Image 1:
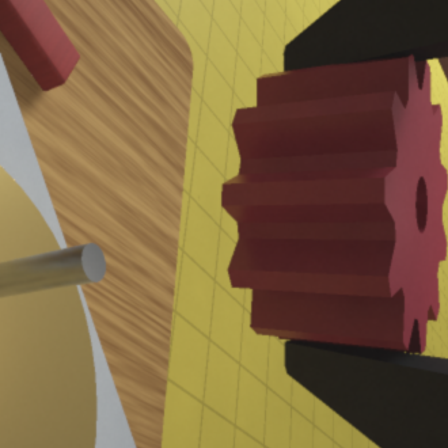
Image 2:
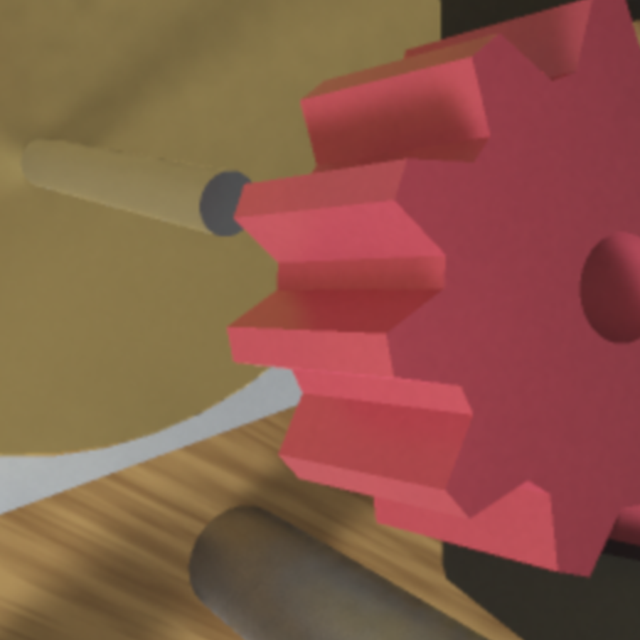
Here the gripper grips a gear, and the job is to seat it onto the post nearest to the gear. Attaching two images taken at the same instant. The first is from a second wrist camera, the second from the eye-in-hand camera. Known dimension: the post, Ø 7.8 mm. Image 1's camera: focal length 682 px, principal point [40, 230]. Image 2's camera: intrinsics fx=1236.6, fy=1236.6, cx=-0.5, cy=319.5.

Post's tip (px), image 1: [94, 262]
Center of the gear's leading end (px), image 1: [278, 207]
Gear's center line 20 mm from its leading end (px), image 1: [415, 205]
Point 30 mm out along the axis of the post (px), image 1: [235, 235]
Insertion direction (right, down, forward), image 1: [-0.75, 0.18, 0.64]
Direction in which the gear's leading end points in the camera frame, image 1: [-0.77, -0.01, 0.64]
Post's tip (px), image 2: [228, 203]
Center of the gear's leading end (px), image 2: [432, 289]
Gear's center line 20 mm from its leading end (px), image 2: [613, 288]
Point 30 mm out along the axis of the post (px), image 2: [394, 241]
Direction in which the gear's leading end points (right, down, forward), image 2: [-0.35, -0.02, 0.94]
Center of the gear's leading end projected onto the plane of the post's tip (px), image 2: [216, 231]
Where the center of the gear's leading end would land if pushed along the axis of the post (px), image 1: [95, 245]
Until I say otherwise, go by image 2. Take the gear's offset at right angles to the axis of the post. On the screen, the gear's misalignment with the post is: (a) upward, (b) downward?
(b) downward
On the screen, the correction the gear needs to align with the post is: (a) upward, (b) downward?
(a) upward
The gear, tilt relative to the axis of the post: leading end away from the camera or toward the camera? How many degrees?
Away, 3°
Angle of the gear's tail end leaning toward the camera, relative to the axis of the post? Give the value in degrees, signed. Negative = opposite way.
3
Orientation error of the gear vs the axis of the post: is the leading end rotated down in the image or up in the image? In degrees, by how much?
Down, 10°
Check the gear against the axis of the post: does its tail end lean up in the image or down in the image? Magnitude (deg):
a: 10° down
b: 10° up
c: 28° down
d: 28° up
b
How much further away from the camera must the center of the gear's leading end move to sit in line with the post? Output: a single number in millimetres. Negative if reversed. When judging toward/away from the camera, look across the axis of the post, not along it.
1
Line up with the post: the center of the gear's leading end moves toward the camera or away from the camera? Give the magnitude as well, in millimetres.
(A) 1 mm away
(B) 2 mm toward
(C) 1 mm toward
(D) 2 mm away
A
